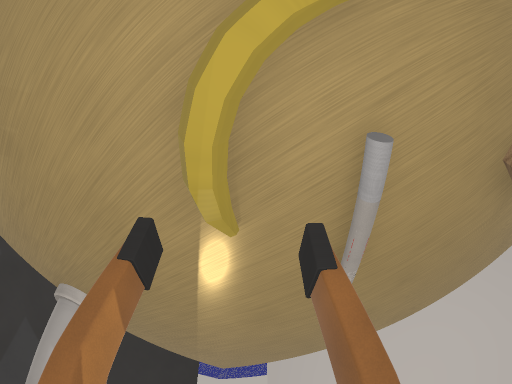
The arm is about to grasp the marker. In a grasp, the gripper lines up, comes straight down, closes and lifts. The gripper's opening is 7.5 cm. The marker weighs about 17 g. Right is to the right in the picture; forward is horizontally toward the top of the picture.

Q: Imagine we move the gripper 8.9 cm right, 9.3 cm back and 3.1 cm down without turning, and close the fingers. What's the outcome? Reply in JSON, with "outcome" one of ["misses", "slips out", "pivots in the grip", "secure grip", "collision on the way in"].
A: {"outcome": "secure grip"}

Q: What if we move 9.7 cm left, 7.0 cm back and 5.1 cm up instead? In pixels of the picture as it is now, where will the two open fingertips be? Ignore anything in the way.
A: [65, 333] and [146, 360]
